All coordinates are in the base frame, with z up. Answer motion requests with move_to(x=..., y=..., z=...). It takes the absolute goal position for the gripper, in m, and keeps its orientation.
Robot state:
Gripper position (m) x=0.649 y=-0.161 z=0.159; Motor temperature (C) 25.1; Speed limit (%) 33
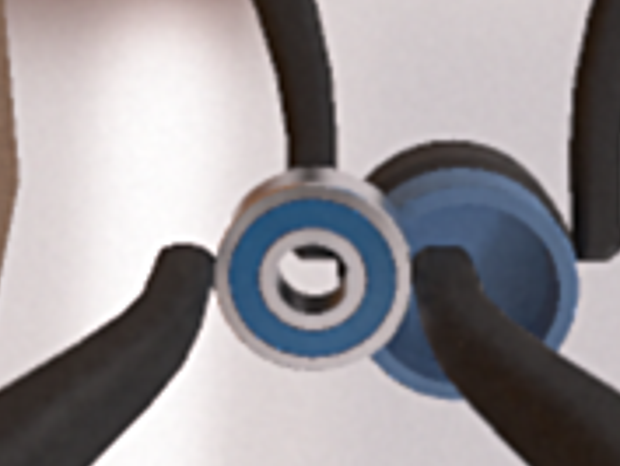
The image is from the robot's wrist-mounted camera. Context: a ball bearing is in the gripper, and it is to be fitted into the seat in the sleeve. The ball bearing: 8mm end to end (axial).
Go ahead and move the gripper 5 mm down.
move_to(x=0.649, y=-0.161, z=0.154)
